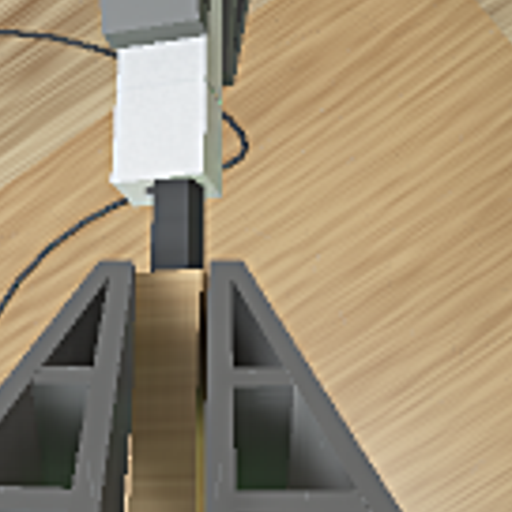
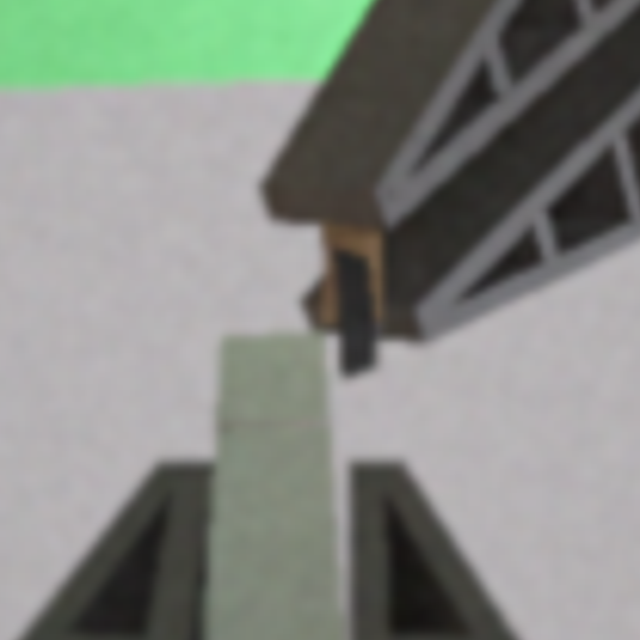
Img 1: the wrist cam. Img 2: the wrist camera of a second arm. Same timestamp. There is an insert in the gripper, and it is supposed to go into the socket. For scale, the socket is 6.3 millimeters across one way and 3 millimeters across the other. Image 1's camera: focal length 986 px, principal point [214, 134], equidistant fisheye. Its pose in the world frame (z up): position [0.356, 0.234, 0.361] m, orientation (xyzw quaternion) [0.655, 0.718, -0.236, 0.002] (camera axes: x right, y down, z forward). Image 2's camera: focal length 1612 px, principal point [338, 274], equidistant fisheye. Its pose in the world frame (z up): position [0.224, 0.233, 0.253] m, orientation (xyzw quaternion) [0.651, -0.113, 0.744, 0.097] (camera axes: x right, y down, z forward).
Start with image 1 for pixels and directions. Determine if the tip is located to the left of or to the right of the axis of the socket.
Right

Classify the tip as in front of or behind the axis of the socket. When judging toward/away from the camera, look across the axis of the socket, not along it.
In front

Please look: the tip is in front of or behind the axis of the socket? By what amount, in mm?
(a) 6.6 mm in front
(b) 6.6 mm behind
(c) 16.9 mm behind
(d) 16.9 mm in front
a

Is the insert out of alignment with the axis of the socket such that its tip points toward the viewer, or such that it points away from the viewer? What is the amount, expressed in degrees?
0°
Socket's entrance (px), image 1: [167, 190]
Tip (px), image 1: [174, 183]
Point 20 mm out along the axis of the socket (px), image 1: [163, 363]
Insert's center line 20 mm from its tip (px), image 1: [171, 368]
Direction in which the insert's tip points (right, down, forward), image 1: [0.00, -0.90, 0.44]
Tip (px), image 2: [358, 347]
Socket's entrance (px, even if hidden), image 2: [275, 399]
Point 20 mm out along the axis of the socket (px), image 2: [274, 271]
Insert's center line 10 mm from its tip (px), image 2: [352, 283]
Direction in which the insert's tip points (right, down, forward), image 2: [0.04, 0.46, -0.89]
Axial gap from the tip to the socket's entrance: 2.0 mm
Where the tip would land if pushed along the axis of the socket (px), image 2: [360, 361]
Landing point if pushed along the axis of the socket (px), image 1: [175, 166]

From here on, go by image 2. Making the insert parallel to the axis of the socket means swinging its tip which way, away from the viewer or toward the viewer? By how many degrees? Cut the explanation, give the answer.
0°
